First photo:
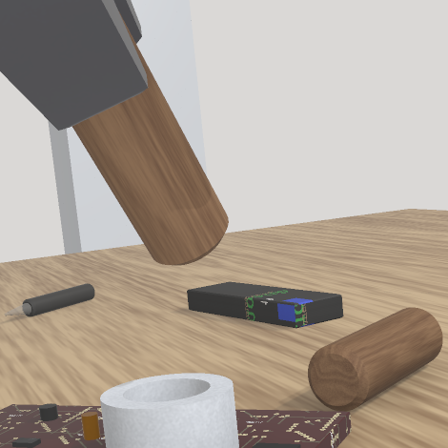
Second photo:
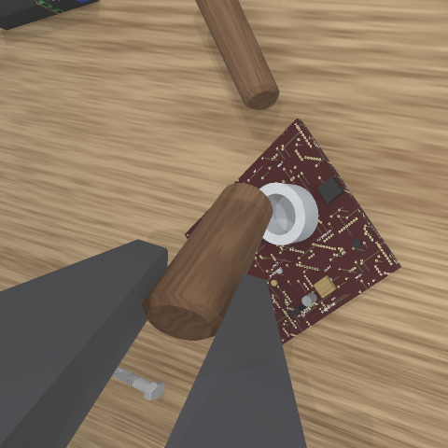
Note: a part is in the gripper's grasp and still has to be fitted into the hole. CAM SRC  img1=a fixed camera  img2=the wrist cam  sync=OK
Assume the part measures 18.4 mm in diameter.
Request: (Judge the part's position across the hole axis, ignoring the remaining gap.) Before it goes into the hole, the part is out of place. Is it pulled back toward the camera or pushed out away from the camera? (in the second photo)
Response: Pulled back
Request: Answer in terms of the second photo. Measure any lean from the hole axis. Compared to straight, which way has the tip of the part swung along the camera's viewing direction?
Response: Away from the camera
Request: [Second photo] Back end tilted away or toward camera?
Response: toward
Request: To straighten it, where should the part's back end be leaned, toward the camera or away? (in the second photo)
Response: It should be leaned away from the camera.
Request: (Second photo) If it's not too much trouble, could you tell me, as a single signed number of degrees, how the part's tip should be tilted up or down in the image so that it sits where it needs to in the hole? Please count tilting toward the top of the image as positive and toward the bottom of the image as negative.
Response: -31°
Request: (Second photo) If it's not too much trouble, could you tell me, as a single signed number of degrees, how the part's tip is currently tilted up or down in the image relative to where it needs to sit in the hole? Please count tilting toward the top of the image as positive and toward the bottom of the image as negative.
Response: +31°
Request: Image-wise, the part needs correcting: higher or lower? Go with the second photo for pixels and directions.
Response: Lower
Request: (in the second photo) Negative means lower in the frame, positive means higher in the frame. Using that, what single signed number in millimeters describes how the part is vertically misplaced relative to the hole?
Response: +5.1 mm
